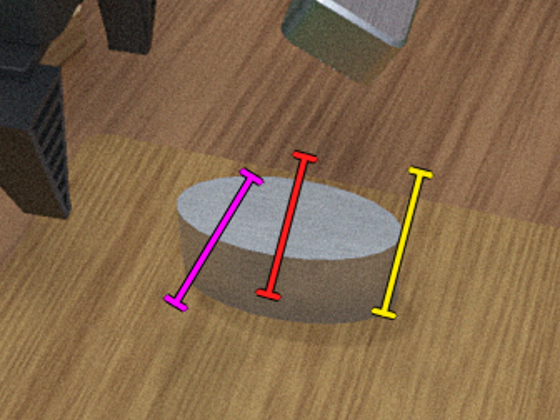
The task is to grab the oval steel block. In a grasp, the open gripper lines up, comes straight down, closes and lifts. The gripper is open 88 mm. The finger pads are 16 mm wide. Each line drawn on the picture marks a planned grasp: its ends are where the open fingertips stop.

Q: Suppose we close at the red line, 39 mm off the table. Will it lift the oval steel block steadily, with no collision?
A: Yes.
